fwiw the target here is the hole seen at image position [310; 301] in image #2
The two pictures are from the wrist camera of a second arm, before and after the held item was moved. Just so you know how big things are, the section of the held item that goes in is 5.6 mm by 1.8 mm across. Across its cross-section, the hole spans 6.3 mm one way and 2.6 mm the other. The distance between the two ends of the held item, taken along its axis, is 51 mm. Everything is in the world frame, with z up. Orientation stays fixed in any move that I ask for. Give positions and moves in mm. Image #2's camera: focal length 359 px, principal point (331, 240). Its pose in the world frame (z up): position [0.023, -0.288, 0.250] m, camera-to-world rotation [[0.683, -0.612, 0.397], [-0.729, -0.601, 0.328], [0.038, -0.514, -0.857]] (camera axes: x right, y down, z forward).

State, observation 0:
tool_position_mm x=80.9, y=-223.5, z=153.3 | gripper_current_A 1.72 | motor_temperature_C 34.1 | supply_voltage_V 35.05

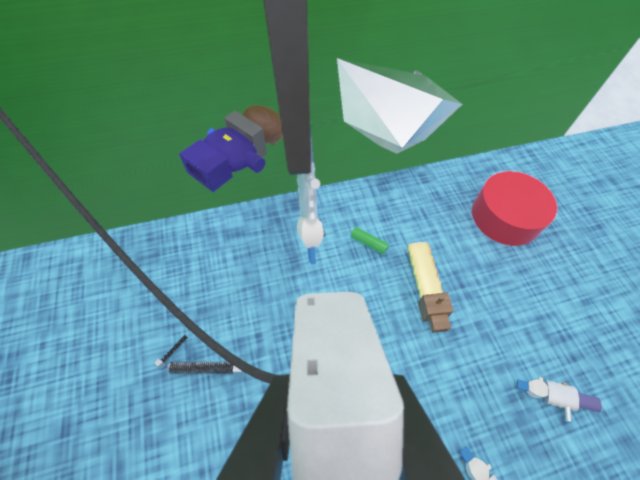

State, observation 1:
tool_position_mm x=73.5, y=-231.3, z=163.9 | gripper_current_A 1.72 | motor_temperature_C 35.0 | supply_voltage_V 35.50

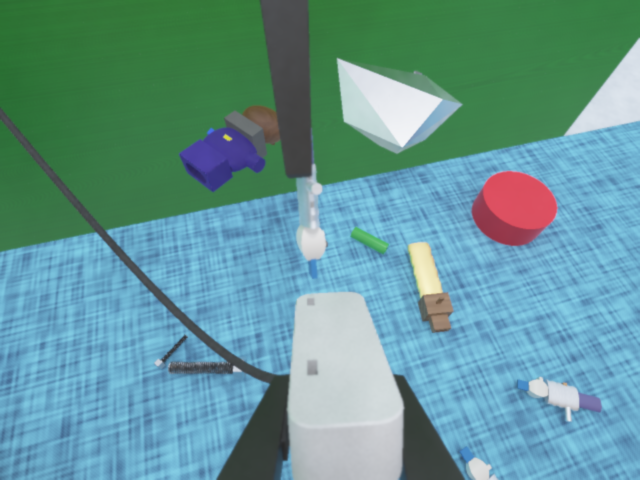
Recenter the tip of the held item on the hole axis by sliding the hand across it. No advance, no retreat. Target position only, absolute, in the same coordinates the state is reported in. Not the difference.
x=72.6, y=-230.6, z=164.0

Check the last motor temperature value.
35.0 C
